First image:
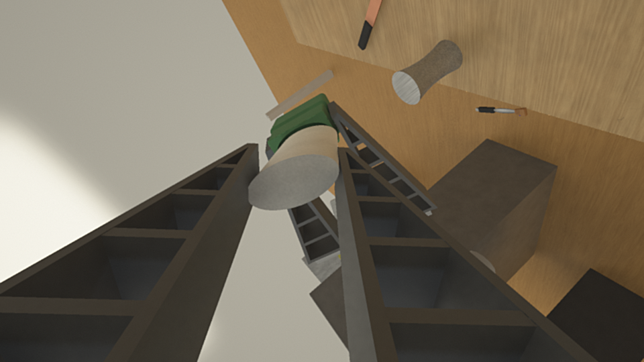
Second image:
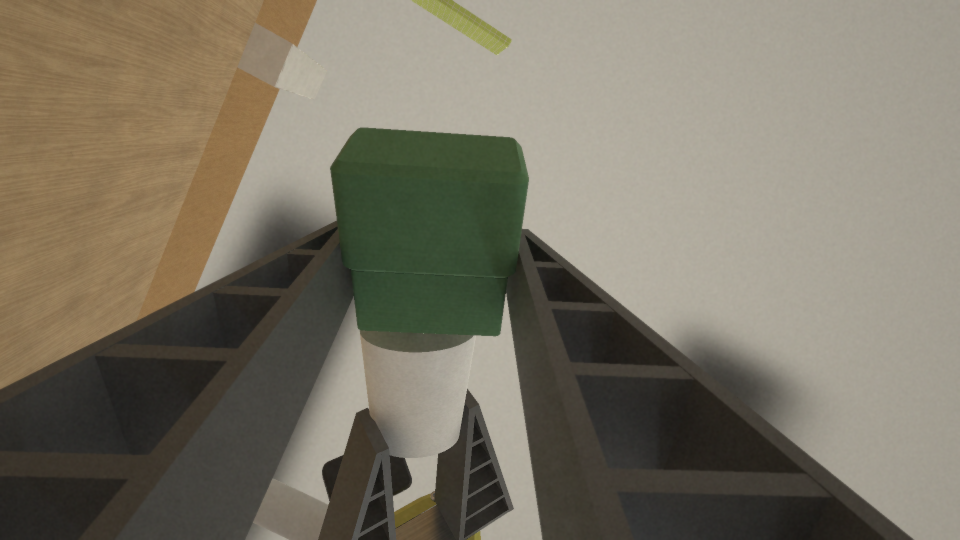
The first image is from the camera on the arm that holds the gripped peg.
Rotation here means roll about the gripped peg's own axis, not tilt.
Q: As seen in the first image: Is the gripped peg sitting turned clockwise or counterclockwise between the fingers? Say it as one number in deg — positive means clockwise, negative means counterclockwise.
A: -25
